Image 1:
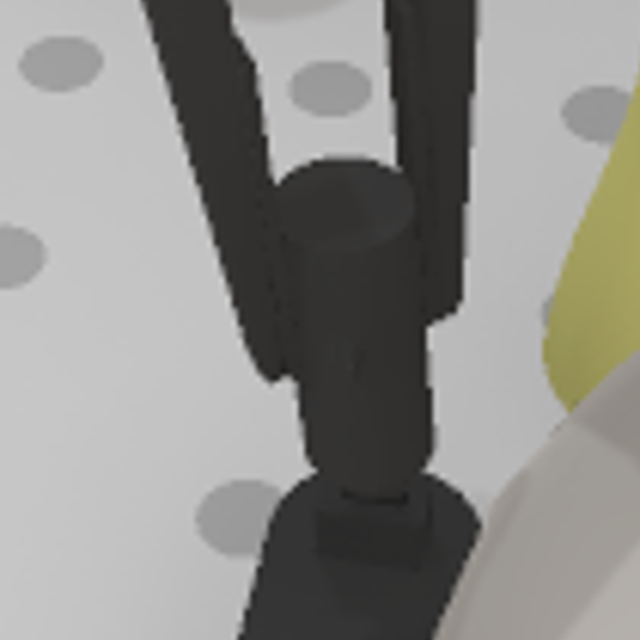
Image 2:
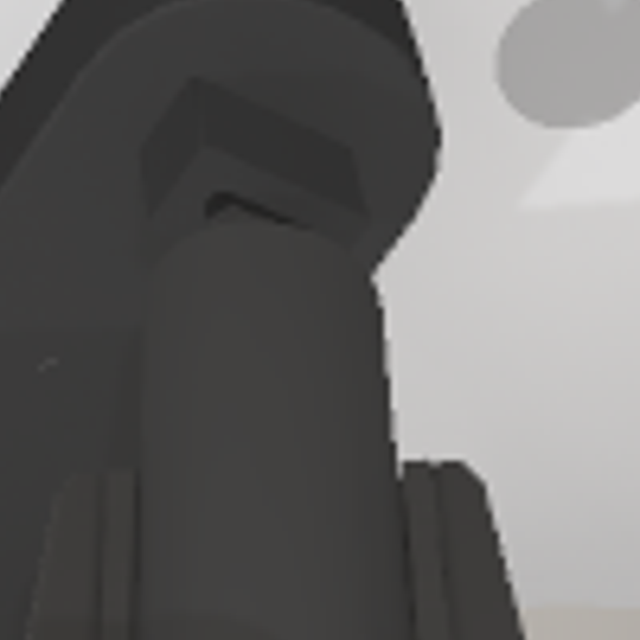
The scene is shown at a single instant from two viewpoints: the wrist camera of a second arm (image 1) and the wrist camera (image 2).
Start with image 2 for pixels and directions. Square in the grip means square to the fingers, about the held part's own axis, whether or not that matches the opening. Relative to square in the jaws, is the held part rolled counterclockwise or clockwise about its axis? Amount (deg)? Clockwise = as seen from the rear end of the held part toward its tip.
clockwise, 30°
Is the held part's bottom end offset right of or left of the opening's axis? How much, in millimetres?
right, 0.1 mm
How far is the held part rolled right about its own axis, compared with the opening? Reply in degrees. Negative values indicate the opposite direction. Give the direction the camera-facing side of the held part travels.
-3
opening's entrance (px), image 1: (374, 494)
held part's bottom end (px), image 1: (375, 492)
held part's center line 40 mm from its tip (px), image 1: (345, 236)
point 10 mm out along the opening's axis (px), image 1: (375, 433)
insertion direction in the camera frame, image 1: [-0.02, 0.64, 0.77]
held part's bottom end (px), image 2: (261, 229)
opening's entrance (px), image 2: (259, 224)
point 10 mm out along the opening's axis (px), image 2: (279, 321)
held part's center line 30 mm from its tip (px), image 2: (271, 559)
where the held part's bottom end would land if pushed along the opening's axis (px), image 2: (261, 225)
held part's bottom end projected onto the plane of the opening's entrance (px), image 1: (375, 494)
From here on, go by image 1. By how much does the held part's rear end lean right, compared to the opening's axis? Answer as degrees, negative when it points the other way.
-5
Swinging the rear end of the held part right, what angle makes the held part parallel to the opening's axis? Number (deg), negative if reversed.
5
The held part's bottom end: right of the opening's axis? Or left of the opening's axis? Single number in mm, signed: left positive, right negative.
-0.1
